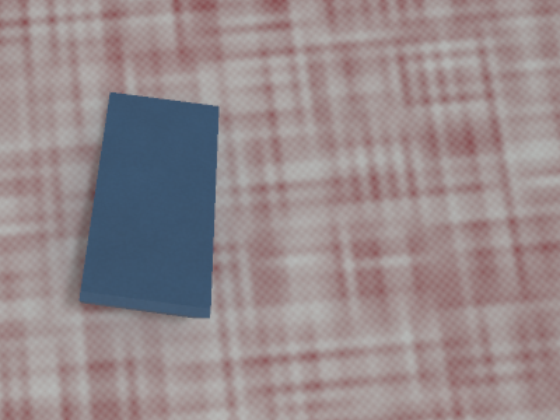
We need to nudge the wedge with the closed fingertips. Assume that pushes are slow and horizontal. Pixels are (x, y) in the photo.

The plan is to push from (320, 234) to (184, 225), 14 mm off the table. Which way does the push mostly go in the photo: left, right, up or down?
left

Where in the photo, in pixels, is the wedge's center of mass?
(149, 227)

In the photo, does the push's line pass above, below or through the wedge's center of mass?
Through it

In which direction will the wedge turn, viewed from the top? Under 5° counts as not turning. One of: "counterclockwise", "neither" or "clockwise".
neither
